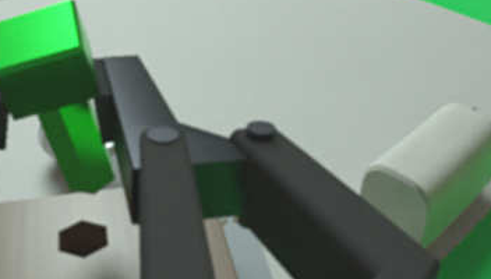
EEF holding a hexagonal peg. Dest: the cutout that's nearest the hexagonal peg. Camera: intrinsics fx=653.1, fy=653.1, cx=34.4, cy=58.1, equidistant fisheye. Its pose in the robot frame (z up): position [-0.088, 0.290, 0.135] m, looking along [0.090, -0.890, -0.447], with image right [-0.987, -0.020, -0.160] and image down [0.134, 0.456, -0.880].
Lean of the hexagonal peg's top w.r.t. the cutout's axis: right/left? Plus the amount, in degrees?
9° left
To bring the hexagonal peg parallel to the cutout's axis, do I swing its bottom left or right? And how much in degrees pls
9° left
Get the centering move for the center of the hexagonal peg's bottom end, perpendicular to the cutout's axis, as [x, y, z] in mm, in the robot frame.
[3.9, 3.2, 0.0]
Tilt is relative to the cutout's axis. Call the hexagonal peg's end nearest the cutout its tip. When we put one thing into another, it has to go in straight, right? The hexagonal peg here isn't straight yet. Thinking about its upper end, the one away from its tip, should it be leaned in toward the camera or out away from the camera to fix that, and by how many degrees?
Out away from the camera, 10 degrees.
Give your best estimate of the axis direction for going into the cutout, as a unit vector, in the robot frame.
[0.00, 0.00, -1.00]
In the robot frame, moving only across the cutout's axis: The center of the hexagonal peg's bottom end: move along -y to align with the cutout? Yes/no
No
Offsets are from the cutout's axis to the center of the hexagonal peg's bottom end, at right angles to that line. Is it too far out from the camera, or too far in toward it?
Too far out from the camera, 3 mm.
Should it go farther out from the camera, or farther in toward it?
Farther in toward the camera, 3 mm.
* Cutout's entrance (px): (82, 238)
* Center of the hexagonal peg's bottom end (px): (91, 174)
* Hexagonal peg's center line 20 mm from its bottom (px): (66, 113)
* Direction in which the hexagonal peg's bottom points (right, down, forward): [0.31, 0.75, 0.58]
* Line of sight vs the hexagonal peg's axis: 43°
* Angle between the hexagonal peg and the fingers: 73°
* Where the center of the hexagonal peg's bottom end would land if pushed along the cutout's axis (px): (98, 227)
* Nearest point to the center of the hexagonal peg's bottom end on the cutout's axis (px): (74, 185)
